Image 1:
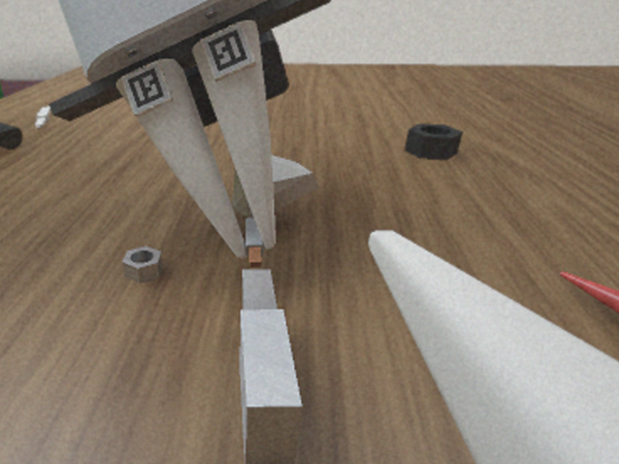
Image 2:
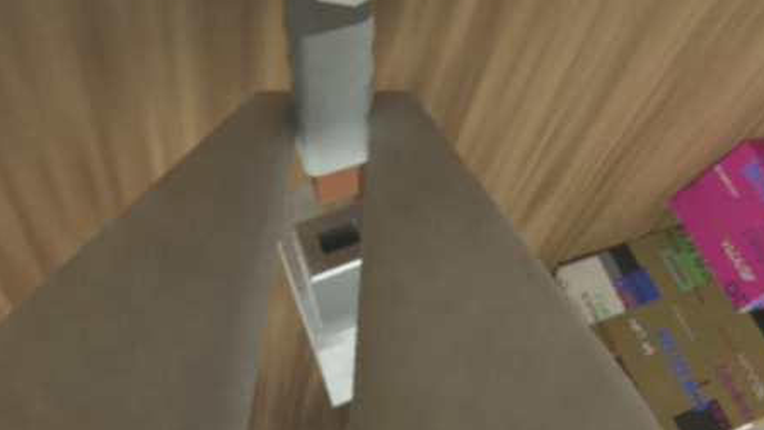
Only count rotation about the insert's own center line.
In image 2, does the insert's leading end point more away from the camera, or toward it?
Away
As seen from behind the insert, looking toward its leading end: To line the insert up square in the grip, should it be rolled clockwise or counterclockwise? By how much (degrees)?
20° clockwise
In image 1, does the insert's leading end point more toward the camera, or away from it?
Toward
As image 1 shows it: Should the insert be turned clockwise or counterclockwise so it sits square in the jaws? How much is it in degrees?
20° counterclockwise
